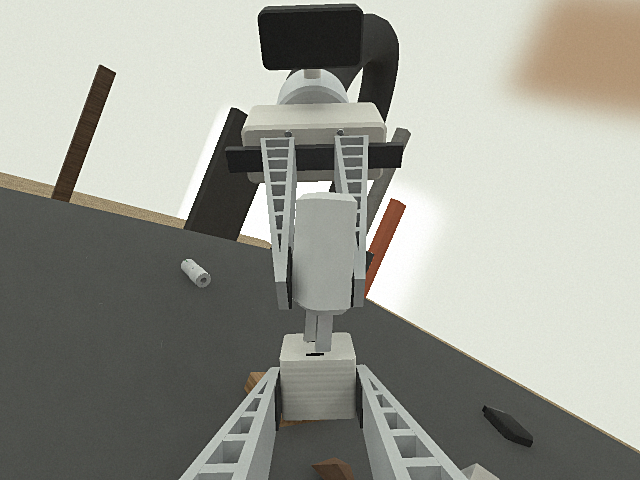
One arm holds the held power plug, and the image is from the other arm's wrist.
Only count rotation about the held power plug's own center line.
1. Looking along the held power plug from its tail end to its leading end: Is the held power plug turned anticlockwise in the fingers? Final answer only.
yes
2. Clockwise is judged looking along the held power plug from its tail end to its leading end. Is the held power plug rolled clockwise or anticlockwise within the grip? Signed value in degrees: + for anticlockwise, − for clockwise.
+22
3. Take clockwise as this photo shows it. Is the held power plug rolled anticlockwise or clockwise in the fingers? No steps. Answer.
anticlockwise
